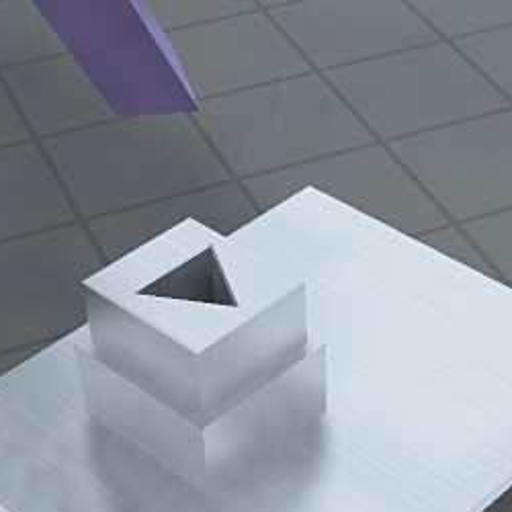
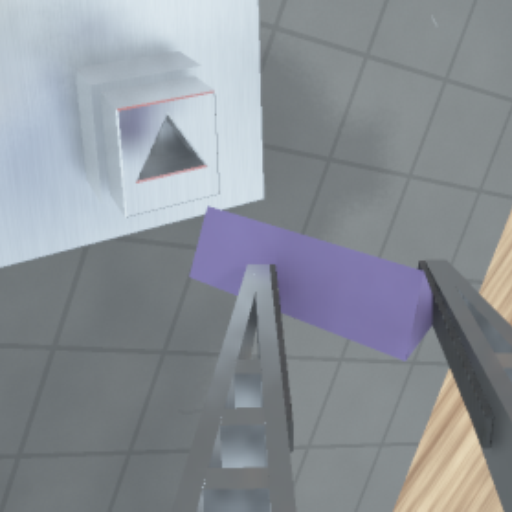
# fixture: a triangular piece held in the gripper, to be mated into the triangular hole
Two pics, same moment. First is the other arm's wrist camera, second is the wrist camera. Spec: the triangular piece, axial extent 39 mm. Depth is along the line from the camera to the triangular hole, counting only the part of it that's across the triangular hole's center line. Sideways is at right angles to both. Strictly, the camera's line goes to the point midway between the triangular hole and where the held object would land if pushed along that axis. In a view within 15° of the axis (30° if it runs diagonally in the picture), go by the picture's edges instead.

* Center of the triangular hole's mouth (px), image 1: (192, 279)
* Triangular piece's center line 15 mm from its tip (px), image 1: (114, 18)
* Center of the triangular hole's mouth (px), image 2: (171, 154)
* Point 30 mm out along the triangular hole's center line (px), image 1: (173, 93)
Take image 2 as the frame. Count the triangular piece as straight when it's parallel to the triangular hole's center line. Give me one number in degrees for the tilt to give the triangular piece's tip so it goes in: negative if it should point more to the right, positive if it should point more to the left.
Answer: -24°
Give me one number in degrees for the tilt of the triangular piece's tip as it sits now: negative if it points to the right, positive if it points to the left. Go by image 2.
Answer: +24°
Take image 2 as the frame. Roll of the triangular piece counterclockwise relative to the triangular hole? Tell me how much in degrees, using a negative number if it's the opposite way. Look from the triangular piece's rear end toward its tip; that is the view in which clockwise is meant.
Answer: 0
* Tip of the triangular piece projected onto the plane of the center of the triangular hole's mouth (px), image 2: (159, 182)
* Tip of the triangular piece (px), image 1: (163, 91)
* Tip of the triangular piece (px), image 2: (210, 242)
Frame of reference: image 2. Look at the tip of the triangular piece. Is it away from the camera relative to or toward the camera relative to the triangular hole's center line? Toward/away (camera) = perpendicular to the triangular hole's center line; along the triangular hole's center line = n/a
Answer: Away
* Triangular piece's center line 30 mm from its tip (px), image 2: (364, 295)
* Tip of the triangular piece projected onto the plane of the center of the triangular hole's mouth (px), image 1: (181, 255)
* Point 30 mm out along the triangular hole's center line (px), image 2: (232, 217)
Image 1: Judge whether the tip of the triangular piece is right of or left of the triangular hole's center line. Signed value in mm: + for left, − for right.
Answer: 1.3
